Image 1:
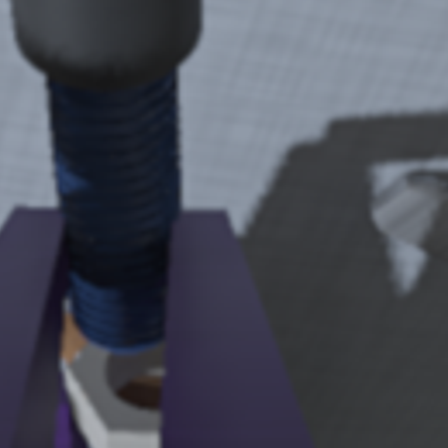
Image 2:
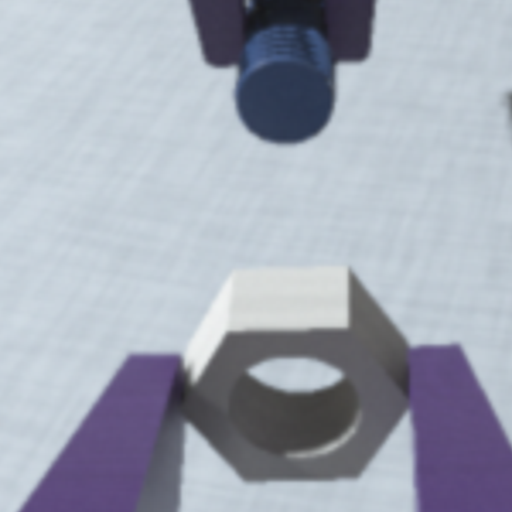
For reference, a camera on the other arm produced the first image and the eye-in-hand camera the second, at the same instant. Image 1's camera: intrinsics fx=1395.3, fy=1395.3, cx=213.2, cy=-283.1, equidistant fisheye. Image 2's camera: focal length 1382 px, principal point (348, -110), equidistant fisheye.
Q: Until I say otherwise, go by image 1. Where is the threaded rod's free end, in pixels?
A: (127, 310)

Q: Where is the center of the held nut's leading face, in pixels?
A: (154, 369)

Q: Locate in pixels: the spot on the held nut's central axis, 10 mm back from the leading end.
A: (157, 411)

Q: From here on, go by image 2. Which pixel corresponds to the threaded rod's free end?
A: (284, 103)

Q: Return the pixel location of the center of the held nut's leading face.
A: (297, 343)

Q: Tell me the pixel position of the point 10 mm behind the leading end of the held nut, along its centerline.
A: (294, 407)

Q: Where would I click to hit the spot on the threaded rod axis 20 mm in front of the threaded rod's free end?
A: (276, 194)

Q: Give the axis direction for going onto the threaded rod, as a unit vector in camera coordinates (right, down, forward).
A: [0.00, -0.32, 0.95]

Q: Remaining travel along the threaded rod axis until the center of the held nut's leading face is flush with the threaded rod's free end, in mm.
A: 29.2 mm

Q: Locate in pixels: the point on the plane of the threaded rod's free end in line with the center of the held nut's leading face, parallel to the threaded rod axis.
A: (304, 193)

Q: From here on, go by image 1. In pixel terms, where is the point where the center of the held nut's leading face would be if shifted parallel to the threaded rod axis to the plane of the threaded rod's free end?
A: (147, 221)

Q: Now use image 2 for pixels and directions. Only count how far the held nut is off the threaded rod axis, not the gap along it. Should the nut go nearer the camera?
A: Yes

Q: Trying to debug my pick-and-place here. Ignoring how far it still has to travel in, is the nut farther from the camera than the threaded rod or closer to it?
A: Farther
